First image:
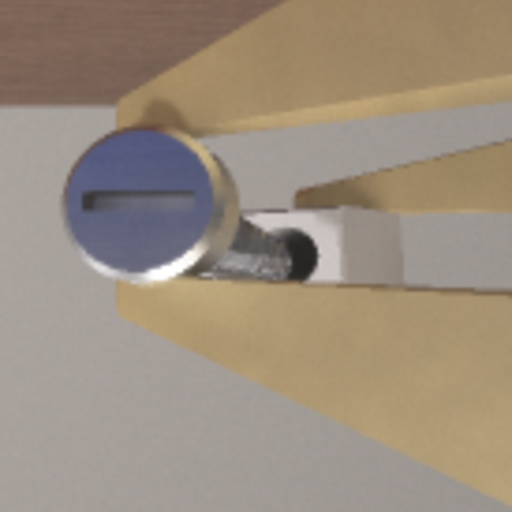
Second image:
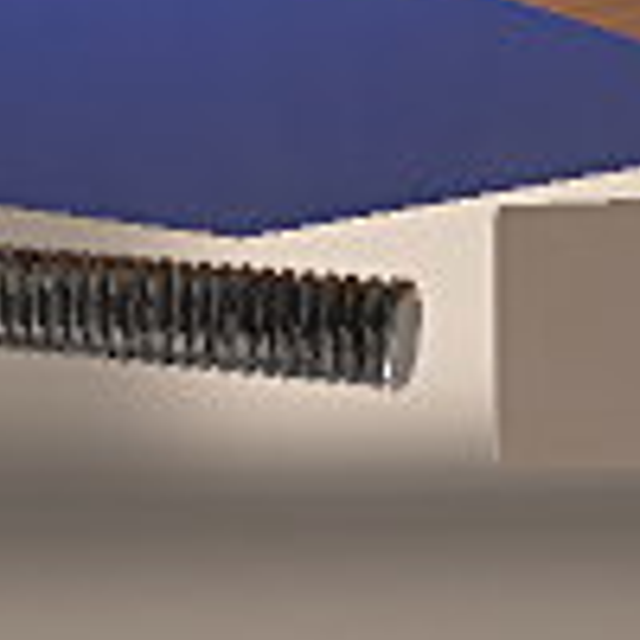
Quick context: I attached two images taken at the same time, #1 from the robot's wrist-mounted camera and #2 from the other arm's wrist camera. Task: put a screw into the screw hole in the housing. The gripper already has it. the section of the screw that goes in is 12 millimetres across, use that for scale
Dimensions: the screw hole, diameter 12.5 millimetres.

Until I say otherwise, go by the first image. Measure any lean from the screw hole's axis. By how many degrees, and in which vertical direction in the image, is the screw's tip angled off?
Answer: 6.4° down
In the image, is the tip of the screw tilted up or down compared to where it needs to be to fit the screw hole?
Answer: down
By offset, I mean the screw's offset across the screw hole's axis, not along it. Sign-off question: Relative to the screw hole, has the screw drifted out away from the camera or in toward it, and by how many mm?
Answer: Out away from the camera, 1.4 mm
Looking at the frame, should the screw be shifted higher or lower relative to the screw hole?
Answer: Higher
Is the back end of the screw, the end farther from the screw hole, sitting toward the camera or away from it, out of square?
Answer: Toward the camera
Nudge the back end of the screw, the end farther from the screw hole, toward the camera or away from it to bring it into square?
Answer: Away from it
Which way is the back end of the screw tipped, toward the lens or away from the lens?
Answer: Toward the lens
